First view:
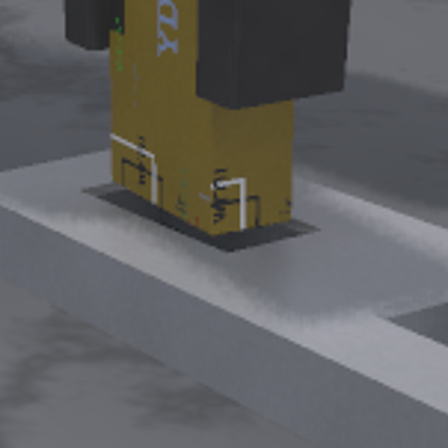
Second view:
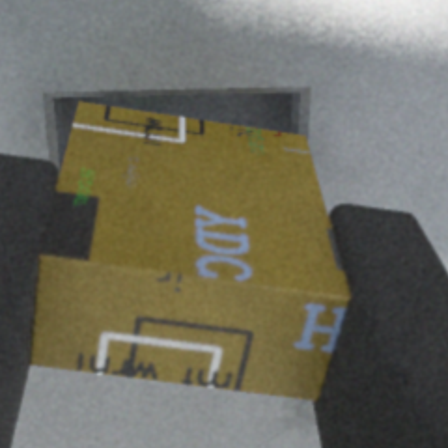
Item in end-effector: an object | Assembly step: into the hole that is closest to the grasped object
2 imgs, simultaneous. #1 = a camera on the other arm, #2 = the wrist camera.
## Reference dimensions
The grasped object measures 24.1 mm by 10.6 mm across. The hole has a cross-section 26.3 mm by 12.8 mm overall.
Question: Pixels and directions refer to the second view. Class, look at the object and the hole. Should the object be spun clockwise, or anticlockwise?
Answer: anticlockwise
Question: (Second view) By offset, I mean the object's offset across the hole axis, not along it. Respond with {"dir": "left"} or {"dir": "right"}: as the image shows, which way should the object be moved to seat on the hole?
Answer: {"dir": "left"}
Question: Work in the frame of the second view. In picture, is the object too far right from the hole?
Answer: Yes
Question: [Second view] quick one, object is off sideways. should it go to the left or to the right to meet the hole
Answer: to the left
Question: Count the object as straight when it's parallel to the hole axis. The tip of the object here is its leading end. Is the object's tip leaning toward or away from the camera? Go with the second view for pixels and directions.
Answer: It's leaning toward the camera.
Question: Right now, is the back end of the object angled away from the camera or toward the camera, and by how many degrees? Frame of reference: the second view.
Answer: Away from the camera, 2 degrees
